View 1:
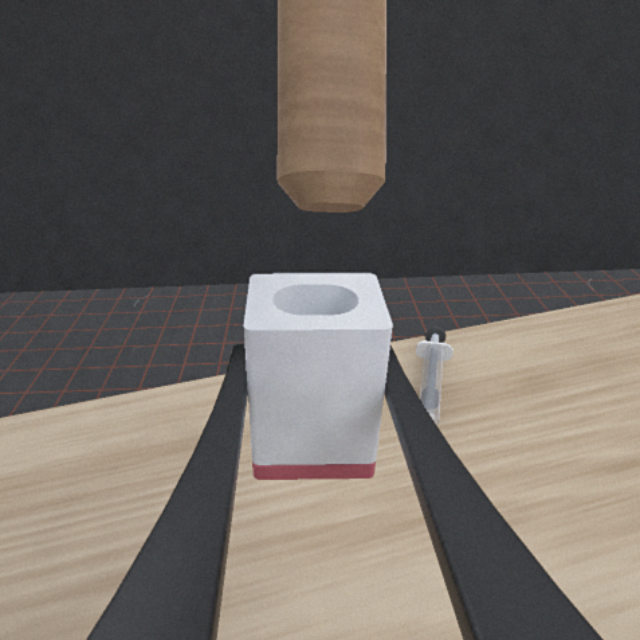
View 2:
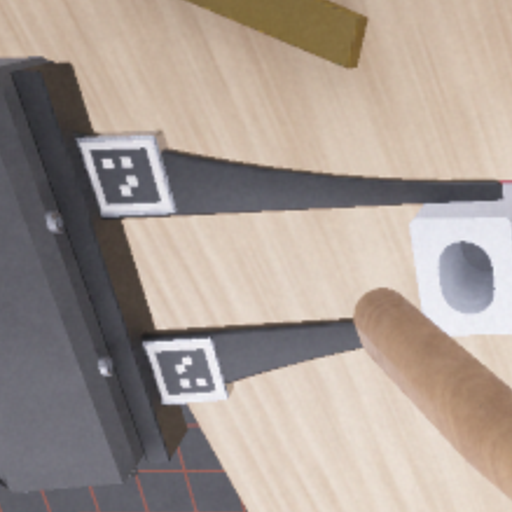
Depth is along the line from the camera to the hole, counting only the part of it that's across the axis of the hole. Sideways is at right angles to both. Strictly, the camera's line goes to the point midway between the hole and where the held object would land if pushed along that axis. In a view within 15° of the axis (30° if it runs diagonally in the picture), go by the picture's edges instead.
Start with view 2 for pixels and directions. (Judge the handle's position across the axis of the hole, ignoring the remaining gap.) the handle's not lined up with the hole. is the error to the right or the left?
to the left

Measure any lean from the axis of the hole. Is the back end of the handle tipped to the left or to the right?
right

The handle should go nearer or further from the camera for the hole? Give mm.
Nearer, 9.5 mm.

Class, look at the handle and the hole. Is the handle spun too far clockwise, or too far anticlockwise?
anticlockwise

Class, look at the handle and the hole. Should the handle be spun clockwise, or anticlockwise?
clockwise
